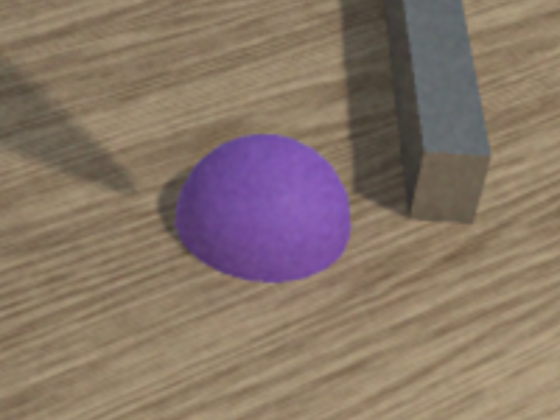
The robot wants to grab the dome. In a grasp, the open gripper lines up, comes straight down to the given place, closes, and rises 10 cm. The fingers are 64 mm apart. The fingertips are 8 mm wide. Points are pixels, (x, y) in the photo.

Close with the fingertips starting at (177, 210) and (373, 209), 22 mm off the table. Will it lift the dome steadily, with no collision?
No.
